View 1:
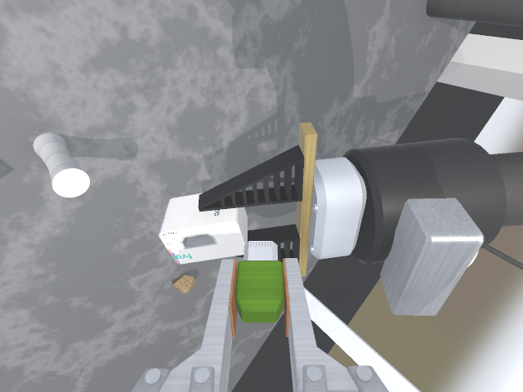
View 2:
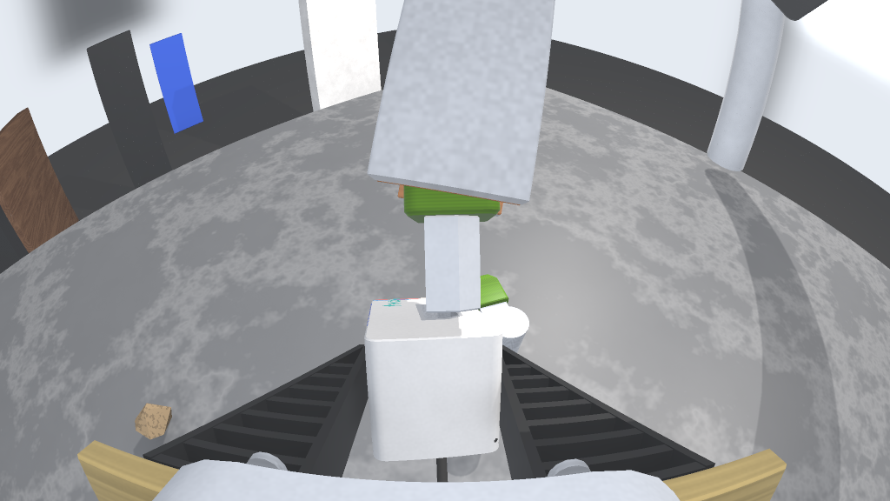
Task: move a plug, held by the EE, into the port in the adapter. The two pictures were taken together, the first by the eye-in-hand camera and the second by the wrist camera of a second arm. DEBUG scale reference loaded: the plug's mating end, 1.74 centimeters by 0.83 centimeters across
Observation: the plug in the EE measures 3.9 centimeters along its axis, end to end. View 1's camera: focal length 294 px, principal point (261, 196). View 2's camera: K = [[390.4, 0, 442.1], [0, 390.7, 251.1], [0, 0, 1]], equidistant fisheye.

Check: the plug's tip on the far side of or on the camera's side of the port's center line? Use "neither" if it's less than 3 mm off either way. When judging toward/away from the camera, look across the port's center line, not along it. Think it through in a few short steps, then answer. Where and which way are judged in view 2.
View 2: leading end at (454, 304), port at (438, 310)
View 1: leading end at (260, 245), port at (198, 240)
Let g be the gap along the axis, d the offset away from view 2's camera, and s the offset to the right in view 2
s ≈ 3.3 mm
In view 2 it looks 1.1 mm out along the axis: 0.98 g + 0.21 d = 1.1
In view 1 it looks 32.8 mm across the axis (right is positive): -0.96 d - 0.29 s = 32.8
Solving: g = 8.7 mm, d = -35.2 mm
So: camera's side

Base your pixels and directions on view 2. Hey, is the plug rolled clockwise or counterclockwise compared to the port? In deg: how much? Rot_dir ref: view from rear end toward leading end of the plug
10° clockwise

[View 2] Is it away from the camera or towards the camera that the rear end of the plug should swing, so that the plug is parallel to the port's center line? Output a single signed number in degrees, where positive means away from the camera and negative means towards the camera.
-3

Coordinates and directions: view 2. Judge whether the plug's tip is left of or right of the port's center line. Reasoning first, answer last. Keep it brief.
Leading end at (454, 304), port at (438, 310)
Gap along the axis ≈ 8.9 mm
Pushed straight in, it lands at (454, 353)
Its miss has a component of 15.0 px right
Scale that way ≈ 4.57 px/mm
Offset = 15.0 / 4.57 = 3.3 mm
So: right

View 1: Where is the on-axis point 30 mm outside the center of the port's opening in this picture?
(190, 288)

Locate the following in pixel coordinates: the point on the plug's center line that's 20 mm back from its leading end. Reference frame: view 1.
(260, 278)

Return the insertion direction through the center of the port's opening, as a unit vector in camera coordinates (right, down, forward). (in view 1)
[-0.04, -0.65, 0.76]

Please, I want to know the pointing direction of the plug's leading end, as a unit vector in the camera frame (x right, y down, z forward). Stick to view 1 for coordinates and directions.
[0.01, -0.66, 0.75]

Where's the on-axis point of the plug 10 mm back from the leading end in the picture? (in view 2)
(452, 245)

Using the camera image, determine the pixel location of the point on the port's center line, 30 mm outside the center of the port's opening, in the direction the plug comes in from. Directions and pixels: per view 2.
(436, 195)

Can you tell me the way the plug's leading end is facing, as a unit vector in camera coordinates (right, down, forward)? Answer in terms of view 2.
[0.02, 1.00, 0.01]

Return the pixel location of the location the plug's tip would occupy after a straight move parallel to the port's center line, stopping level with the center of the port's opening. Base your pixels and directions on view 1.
(260, 233)
